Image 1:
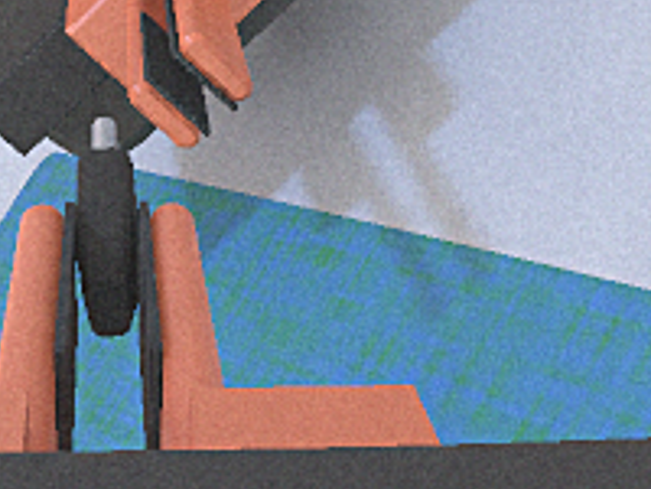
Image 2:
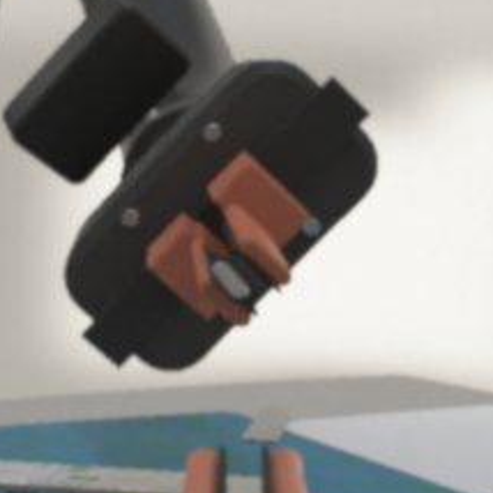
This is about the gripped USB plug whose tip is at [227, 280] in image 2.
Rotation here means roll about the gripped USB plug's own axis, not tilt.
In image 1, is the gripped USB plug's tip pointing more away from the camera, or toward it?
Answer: Away
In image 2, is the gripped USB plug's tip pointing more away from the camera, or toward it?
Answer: Toward
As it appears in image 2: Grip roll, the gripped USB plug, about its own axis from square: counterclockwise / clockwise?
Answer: Clockwise
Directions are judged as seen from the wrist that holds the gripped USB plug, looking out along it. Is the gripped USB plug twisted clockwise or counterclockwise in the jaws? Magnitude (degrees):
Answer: Counterclockwise, 5°
